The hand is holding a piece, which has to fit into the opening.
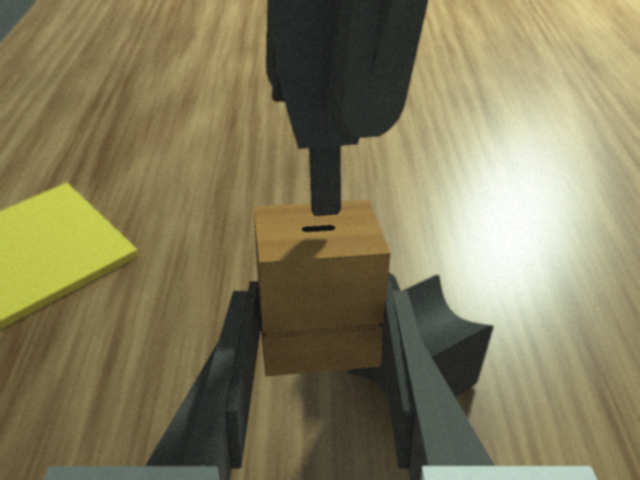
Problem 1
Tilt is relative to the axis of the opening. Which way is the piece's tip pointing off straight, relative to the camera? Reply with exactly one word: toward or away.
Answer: toward

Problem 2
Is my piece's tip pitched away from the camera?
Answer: No.

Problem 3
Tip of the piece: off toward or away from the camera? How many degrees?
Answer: Toward, 2°

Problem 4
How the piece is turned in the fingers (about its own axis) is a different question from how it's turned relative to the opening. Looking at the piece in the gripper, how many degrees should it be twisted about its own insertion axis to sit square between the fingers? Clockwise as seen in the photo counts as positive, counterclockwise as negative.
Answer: -23°

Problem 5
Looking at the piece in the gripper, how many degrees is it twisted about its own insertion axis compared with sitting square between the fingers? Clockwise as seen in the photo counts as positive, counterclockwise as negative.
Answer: 23°

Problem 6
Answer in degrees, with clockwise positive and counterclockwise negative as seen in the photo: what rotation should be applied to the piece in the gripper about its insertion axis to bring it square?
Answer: -23°

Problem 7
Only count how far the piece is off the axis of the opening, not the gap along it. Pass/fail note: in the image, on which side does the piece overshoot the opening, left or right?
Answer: Right

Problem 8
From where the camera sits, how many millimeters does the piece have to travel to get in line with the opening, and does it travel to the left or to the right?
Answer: 1.1 mm, to the left

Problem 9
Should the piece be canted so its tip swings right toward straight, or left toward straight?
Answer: Left

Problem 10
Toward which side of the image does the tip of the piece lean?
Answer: Right

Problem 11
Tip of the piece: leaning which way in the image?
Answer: Right
